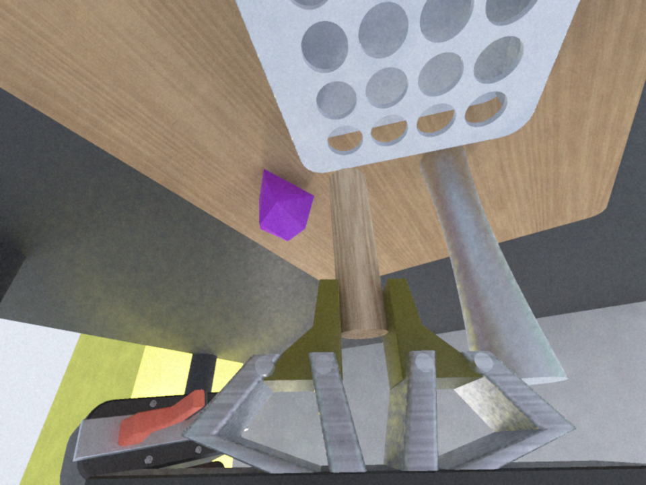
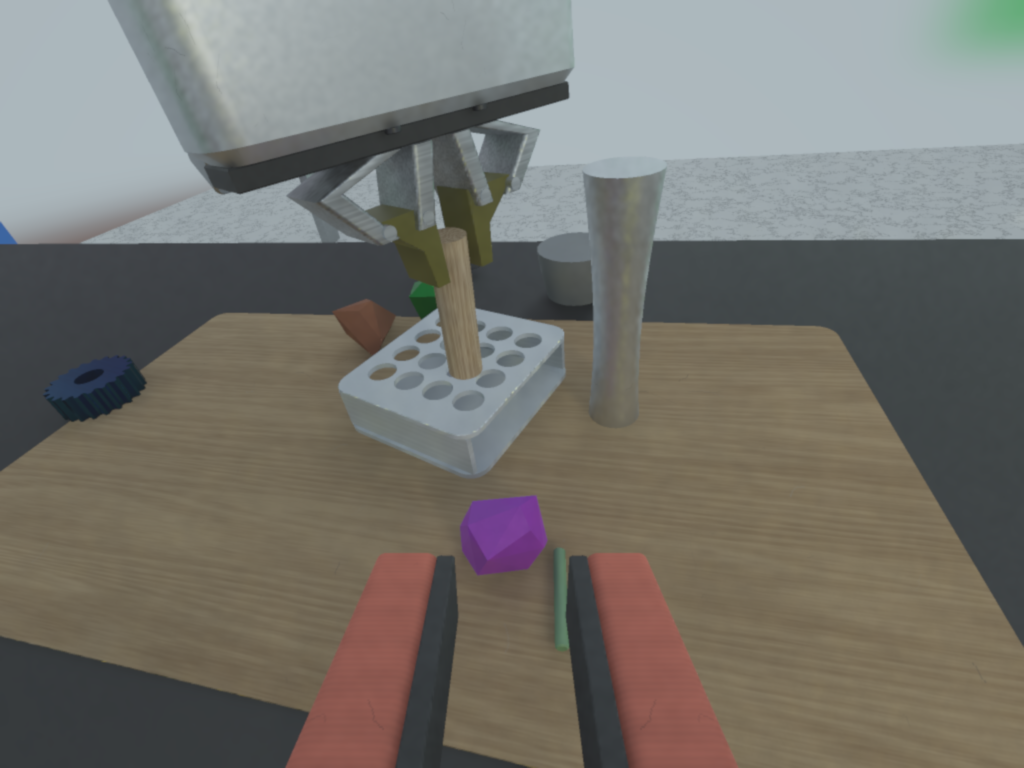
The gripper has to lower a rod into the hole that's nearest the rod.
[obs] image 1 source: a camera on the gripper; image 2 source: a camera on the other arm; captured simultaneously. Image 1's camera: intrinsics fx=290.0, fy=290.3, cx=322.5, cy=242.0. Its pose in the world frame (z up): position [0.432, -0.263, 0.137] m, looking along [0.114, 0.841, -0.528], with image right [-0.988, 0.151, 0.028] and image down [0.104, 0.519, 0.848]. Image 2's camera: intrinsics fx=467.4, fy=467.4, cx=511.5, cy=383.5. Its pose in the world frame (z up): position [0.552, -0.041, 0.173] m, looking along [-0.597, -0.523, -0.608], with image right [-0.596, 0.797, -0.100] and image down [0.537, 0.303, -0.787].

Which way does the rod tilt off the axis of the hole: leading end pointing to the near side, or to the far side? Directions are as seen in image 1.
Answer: near side
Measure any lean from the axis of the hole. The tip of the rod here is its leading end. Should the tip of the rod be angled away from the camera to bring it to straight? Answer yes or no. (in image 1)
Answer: yes
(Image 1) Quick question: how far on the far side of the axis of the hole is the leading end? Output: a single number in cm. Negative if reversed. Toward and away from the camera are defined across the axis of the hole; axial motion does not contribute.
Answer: 0.35
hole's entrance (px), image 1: (345, 141)
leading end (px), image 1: (347, 180)
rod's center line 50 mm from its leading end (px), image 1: (359, 294)
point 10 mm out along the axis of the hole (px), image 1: (346, 156)
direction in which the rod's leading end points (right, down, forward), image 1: [-0.04, -0.87, 0.49]
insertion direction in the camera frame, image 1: [-0.03, -0.85, 0.53]
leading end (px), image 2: (465, 369)
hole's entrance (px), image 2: (468, 400)
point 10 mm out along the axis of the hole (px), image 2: (465, 384)
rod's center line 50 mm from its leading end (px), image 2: (450, 267)
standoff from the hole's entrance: 2.07 cm
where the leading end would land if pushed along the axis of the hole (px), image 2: (472, 403)
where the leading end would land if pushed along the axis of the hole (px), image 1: (343, 147)
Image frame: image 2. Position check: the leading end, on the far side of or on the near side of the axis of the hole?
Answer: near side
